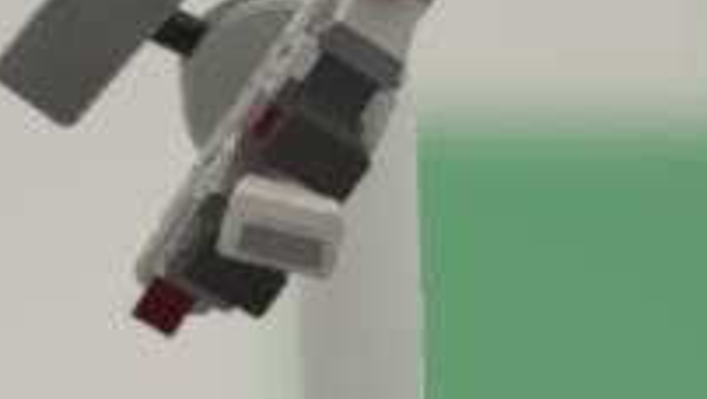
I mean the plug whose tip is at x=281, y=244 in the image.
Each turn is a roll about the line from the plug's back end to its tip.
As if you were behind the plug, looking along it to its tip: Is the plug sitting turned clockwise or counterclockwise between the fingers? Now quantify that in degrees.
19° clockwise
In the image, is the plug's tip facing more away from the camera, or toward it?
Toward
